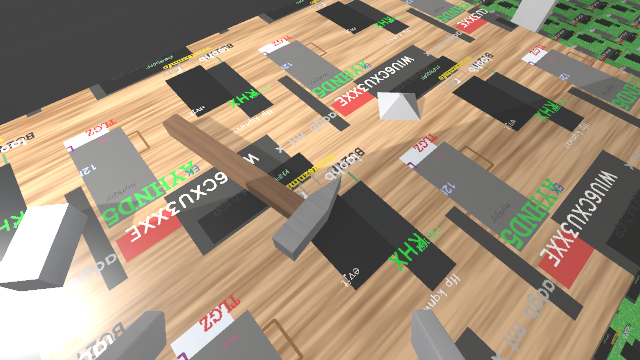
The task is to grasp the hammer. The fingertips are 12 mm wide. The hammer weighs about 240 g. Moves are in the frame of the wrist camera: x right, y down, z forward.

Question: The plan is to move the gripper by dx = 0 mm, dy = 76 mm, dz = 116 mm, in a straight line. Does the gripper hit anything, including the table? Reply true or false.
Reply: true
